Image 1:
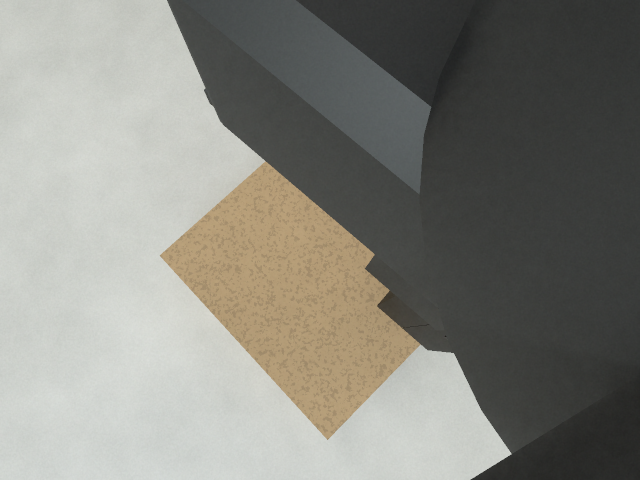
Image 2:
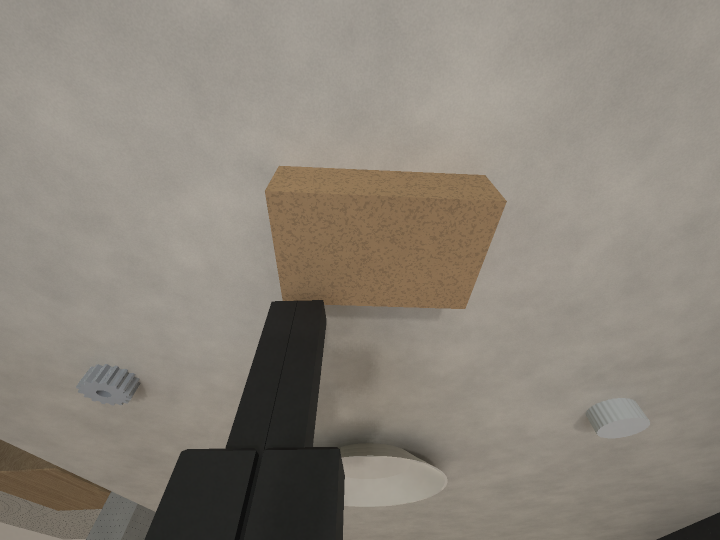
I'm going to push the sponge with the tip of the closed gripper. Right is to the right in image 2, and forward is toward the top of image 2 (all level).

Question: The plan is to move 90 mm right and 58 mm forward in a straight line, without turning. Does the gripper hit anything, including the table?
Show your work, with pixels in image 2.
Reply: Path of the gripper's tip: (300, 310) to (535, 196)
Height above the table: 39 mm to 39 mm
Nothing is in the way.
Answer: No
